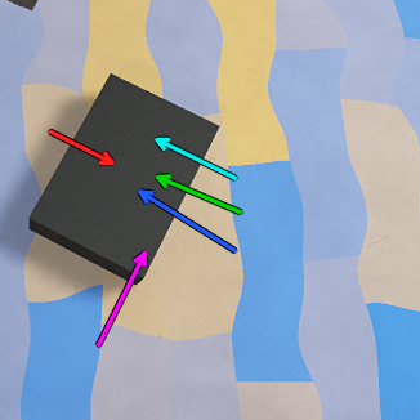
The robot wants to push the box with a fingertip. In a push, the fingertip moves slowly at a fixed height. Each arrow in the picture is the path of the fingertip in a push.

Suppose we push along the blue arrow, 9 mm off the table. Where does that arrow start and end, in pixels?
From (234, 250) to (140, 192)

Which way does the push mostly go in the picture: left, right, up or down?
left

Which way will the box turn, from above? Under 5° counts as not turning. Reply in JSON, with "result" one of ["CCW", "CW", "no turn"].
{"result": "no turn"}
